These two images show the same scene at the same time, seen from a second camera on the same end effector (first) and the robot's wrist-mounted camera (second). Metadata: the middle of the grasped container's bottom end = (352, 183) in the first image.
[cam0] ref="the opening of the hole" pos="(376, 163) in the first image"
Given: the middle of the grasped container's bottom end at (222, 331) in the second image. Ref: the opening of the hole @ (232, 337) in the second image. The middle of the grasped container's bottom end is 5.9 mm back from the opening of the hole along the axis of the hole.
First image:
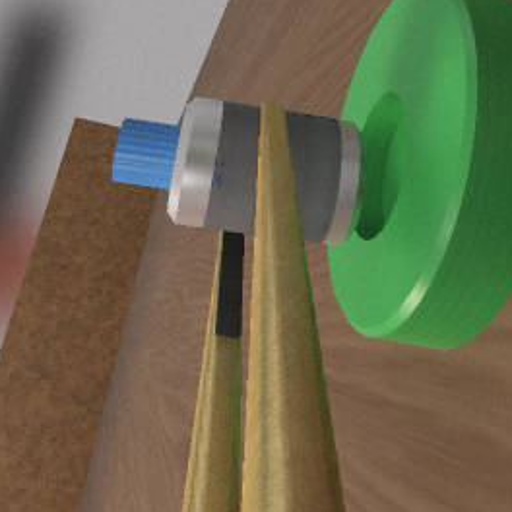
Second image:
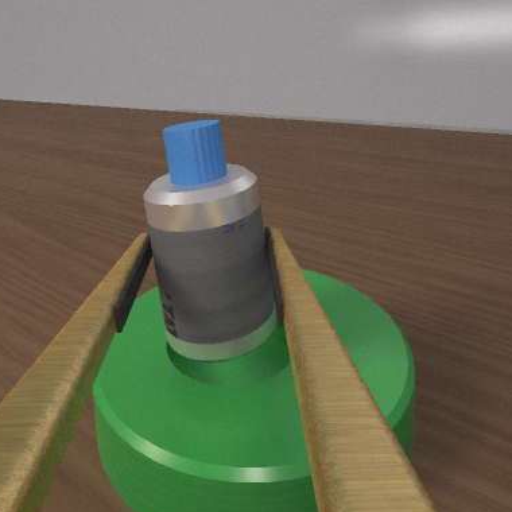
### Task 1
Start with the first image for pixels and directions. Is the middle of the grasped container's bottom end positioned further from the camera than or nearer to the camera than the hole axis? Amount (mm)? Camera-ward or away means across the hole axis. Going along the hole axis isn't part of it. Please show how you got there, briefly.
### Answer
The first image: leading end at (352, 183), hole at (376, 163)
The second image: leading end at (222, 331), hole at (232, 337)
Let g be the gap along the axis, d the offset away from the first image's camera, and s the offset downward in the first image
s ≈ 5.2 mm
In the first image it looks 4.3 mm out along the axis: 0.94 g + 0.34 d - 0.01 s = 4.3
In the second image it looks -2.2 mm across the axis (right is positive): -0.59 d - 0.81 s = -2.2
Solving: g = 5.9 mm, d = -3.4 mm
Answer: nearer, 3.4 mm
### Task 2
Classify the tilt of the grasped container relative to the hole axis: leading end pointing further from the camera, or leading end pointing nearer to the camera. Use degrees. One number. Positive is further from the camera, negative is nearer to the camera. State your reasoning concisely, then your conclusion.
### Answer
If it were straight, the grasped container would be seen about 72° from end-on
It's seen about 76° from end-on
Its back end leans 76 - 72 = 4° further from the camera, so its leading end points nearer to the camera
Answer: -4
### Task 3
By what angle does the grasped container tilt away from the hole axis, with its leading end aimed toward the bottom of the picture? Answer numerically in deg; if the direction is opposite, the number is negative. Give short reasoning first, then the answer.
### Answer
Leading end at (352, 183)
30 mm back along its center line: (214, 162)
If it were straight, that would be at (217, 152)
The difference has a component of 10.8 px toward the bottom of the picture
At about 4.92 px/mm, that's 10.8 / 4.92 = 2.2 mm
Its back end leans asin(2.2 / 30) = 4° that way, so its leading end points toward the top of the picture
Answer: -4
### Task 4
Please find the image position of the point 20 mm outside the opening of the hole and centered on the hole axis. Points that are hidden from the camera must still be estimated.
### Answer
(291, 144)
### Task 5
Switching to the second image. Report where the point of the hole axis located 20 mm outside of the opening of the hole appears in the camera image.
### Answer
(229, 262)
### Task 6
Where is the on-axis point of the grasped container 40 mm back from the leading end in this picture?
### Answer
(197, 167)
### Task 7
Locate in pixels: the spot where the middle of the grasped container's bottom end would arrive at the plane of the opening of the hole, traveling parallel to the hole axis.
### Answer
(223, 354)
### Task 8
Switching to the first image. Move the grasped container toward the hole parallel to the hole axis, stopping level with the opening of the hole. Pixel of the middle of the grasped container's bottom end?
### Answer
(377, 188)
